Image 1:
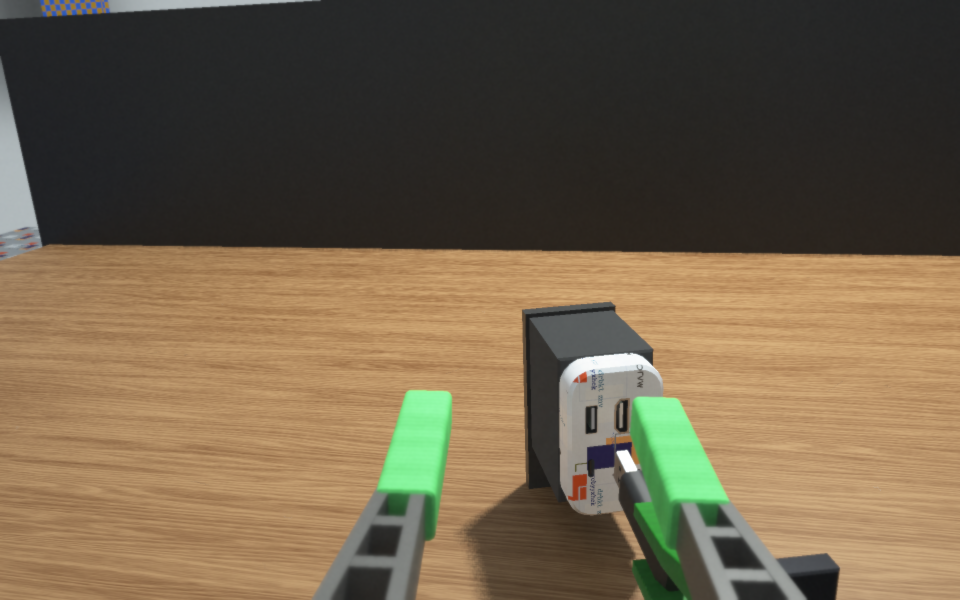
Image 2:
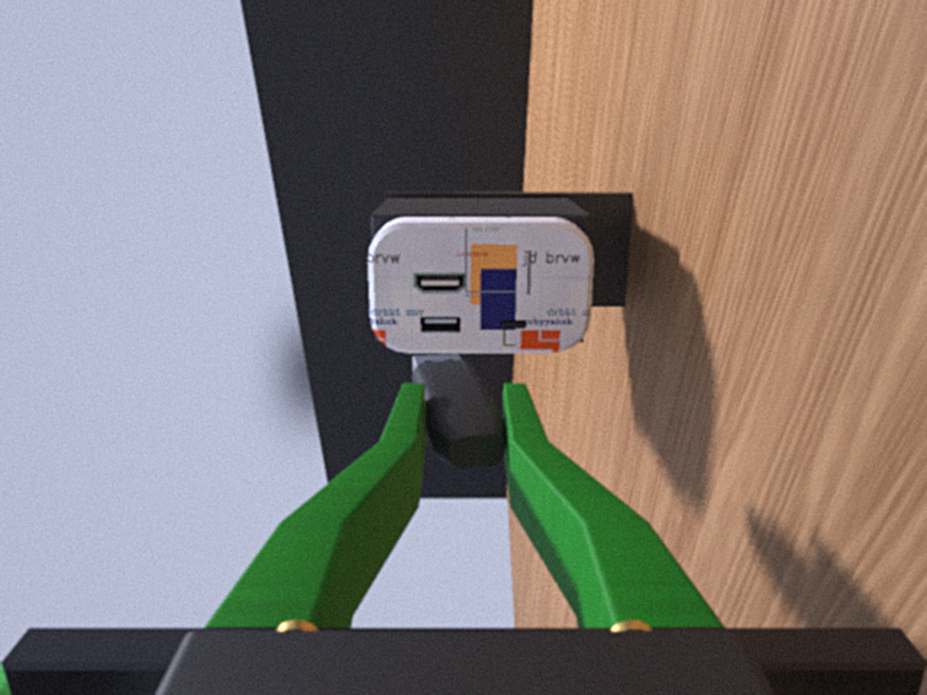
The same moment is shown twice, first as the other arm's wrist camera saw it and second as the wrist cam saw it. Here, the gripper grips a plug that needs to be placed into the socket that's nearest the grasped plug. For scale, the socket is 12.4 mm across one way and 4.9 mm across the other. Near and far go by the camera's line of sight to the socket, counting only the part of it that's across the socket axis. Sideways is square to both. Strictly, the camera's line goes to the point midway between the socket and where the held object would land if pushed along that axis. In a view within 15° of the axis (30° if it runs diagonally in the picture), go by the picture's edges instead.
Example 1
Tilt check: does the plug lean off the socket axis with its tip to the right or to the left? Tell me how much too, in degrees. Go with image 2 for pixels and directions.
left, 10.8°

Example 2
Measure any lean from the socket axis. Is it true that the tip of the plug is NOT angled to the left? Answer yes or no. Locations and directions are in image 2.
no

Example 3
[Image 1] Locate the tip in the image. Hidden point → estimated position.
(620, 463)

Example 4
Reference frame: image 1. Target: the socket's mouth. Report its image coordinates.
(591, 419)

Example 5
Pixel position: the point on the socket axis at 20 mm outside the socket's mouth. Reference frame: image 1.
(606, 442)

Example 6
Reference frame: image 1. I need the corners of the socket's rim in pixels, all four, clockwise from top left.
(585, 406), (597, 405), (596, 432), (585, 434)

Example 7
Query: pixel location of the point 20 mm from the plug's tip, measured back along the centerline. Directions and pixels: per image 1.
(639, 501)

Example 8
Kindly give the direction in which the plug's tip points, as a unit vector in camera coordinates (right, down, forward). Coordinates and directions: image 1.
[-0.16, -0.47, 0.87]

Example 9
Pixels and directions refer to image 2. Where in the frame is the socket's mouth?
(440, 324)

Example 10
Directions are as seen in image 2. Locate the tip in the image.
(435, 362)

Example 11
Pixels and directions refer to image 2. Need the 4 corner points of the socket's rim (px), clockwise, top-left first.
(420, 316), (460, 316), (460, 332), (420, 332)

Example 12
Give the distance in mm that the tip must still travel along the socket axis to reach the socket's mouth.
36 mm

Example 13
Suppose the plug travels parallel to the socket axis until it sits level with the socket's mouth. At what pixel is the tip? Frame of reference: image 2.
(440, 325)

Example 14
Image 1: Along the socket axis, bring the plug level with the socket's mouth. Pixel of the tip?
(590, 419)
